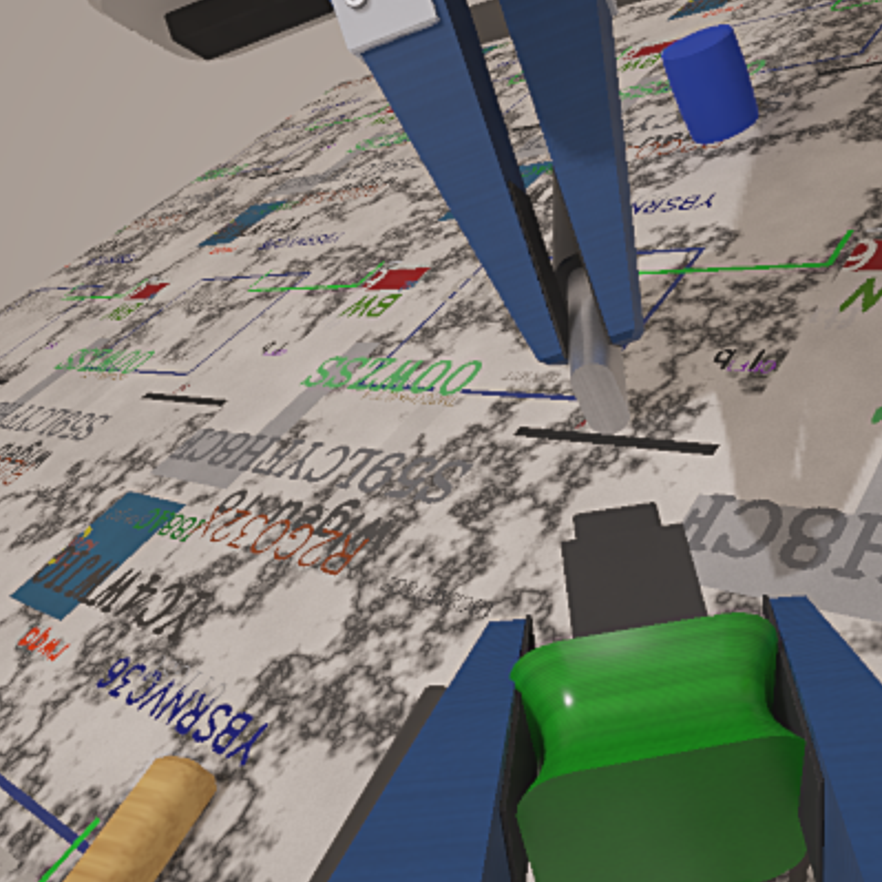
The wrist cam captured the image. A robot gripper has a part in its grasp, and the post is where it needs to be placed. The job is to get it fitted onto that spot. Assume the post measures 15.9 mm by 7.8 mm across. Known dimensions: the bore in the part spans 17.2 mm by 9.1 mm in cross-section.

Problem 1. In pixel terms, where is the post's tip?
(600, 400)
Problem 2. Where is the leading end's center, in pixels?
(619, 554)
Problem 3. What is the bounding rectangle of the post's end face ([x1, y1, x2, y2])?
[570, 363, 629, 434]
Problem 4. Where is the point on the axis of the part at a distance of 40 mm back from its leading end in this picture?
(668, 808)
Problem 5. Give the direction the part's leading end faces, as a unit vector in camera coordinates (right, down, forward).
[-0.17, -0.62, 0.76]
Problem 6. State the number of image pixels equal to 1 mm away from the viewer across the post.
4.6
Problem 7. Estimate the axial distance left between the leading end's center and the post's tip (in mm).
35.5 mm
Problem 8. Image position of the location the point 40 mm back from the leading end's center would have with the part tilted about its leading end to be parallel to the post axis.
(640, 804)
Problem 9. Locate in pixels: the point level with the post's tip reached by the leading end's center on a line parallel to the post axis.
(607, 415)
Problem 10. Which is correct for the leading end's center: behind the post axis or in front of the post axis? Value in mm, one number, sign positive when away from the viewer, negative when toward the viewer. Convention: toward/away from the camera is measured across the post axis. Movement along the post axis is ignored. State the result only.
3.5
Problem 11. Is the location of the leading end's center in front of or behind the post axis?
Behind
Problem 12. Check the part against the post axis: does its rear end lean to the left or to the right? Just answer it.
Right
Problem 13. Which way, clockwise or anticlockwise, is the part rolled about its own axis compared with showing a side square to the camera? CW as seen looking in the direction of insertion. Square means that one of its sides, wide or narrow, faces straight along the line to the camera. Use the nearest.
Clockwise
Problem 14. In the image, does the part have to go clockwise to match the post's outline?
No.
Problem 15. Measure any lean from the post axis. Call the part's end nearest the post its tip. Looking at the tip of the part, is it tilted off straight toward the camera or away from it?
Toward
